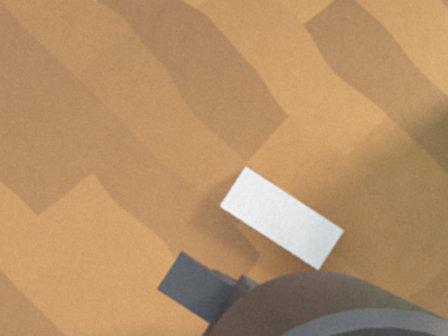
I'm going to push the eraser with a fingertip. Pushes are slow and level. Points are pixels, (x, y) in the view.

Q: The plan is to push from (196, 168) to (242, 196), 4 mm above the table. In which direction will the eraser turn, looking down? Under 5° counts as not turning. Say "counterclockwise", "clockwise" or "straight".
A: straight
